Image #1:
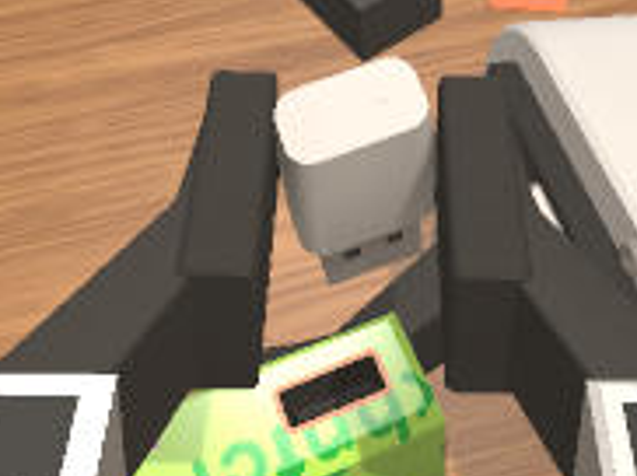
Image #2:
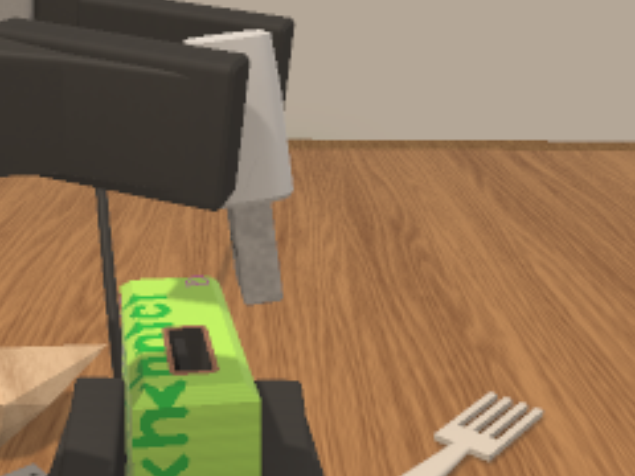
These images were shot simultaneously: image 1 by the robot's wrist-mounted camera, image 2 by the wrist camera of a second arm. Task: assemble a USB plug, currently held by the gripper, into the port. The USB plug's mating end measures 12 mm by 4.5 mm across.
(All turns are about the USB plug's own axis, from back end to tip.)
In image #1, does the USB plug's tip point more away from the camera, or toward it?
Away

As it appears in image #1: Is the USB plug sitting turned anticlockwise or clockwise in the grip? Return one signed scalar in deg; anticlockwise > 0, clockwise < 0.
20
